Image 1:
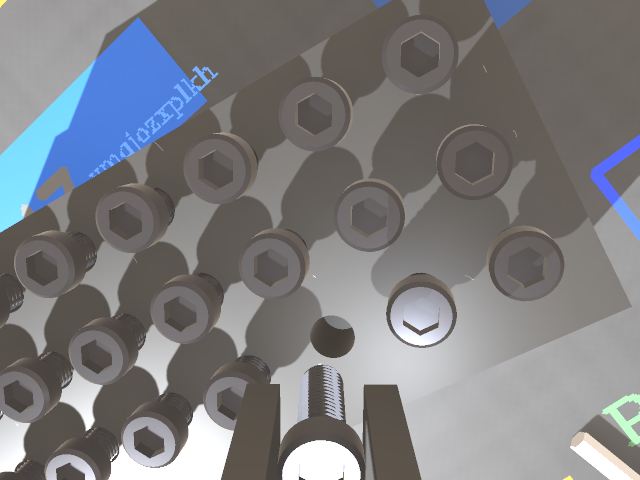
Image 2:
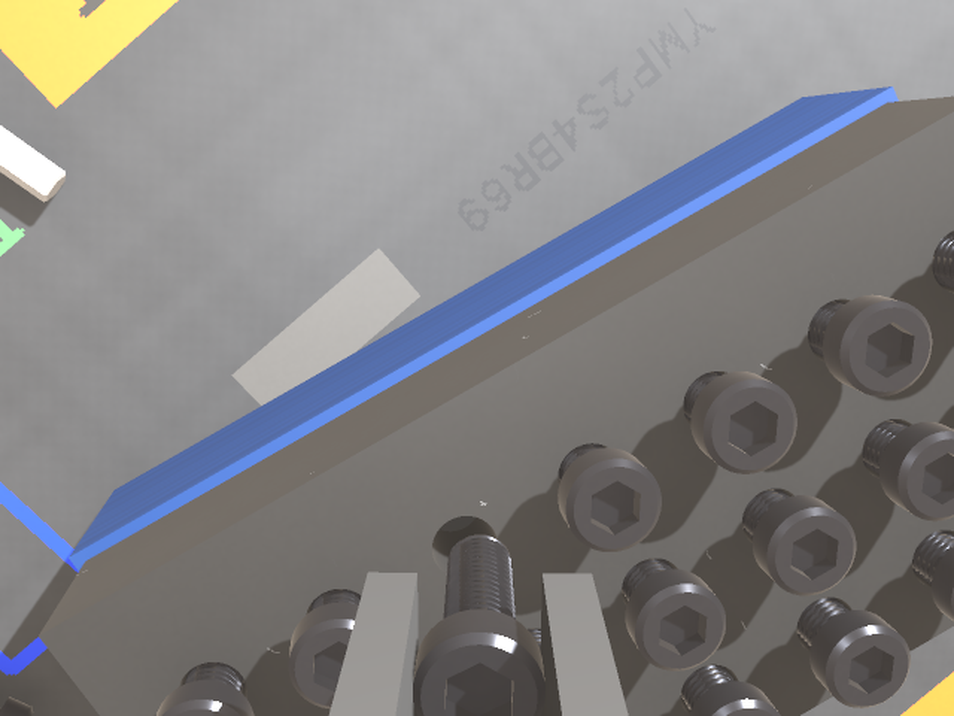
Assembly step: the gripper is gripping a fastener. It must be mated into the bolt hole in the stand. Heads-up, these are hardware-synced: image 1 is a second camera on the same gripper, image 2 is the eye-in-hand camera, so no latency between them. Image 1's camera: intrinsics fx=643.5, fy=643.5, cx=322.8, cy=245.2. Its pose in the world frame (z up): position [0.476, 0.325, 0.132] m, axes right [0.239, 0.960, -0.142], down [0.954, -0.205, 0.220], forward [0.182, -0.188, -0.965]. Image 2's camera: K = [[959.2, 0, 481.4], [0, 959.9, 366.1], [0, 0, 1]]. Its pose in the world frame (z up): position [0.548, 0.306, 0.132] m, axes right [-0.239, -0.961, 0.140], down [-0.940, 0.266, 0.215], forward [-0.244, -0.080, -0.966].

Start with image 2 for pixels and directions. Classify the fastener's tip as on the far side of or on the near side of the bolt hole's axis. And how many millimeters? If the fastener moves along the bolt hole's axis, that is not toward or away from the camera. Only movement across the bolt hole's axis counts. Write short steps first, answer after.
Image 2: tip at [479, 563], bolt hole at [465, 547]
Image 1: tip at [321, 383], bolt hole at [332, 336]
Let g be the gap along the axis, d the offset away from image 2's camera, and s the offset to the right in image 2
s ≈ 0.9 mm
In image 2 it looks 1.8 mm out along the axis: 0.41 g + 0.91 d - 0.01 s = 1.8
In image 1 it looks 6.5 mm out along the axis: 0.38 g - 0.76 d + 0.53 s = 6.5
Solving: g = 10.4 mm, d = -2.7 mm
Answer: 2.7 mm to the near side

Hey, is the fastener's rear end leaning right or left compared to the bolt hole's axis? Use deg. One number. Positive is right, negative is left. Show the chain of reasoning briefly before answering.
Tip at [479, 563]
20 mm back along its center line: [479, 681]
If it were straight, that would be at [518, 679]
The difference has a component of 38.4 px left
At about 14.08 px/mm, that's 38.4 / 14.08 = 2.7 mm
Its rear end leans asin(2.7 / 20) = 8° that way, so its tip points right
Answer: -8
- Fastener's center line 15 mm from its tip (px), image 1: [321, 440]
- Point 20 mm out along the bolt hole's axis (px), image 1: [311, 395]
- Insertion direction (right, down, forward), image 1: [0.14, -0.22, 0.96]
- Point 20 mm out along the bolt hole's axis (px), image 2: [495, 643]
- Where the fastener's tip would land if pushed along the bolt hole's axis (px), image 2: [465, 521]
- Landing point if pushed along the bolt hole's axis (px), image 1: [331, 354]

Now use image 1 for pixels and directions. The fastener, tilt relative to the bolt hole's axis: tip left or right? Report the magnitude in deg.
8° left
